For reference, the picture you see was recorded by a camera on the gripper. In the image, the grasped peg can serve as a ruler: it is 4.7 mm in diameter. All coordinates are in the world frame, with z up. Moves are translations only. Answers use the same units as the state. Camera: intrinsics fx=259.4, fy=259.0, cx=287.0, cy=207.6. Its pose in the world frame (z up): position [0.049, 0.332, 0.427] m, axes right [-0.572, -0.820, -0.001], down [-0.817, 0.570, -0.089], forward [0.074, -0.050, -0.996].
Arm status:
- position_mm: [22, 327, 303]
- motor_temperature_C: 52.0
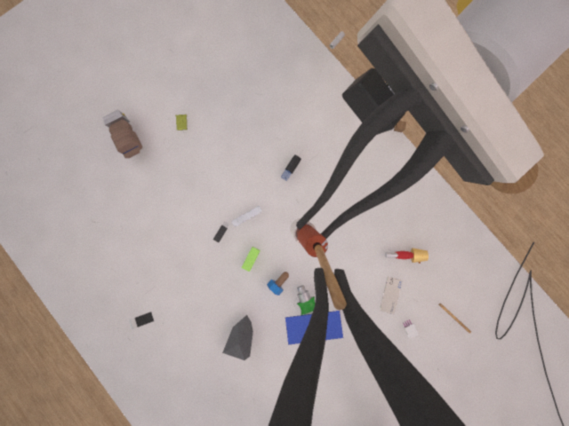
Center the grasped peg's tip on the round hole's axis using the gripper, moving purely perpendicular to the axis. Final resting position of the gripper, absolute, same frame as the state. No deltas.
[22, 327, 303]

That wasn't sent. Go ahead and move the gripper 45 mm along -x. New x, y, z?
[-23, 327, 303]

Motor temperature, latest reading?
52.0 C
